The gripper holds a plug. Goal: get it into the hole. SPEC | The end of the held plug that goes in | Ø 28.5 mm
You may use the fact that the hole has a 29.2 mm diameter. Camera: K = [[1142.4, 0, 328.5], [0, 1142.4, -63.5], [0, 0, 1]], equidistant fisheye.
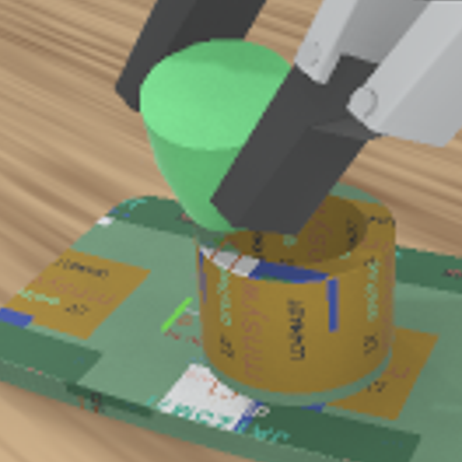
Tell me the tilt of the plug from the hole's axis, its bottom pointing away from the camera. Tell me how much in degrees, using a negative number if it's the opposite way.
18.6
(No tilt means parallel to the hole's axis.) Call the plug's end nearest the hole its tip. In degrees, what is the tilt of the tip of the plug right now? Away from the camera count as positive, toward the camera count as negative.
+18.6°
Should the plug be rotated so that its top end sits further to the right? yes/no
yes
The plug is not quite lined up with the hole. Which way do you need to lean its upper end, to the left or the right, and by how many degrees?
To the right, 3.5°
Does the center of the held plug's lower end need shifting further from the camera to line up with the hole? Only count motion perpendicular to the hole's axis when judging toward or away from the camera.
No
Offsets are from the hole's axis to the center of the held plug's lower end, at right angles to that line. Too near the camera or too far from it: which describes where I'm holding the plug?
Too far from it.
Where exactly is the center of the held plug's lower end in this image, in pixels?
[233, 192]
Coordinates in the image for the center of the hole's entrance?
[295, 225]
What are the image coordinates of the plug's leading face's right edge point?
[285, 188]
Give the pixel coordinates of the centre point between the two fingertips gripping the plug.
[201, 159]
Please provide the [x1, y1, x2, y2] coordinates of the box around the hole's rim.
[222, 190, 367, 264]
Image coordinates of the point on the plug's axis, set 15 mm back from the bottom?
[225, 141]
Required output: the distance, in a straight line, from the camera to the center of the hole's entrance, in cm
23.2 cm
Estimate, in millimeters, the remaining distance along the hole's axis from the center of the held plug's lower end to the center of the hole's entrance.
4 mm
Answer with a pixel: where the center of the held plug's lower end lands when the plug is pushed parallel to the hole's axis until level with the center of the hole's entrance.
[233, 209]
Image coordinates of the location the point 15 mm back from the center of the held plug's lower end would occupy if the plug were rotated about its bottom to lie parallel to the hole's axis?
[230, 127]
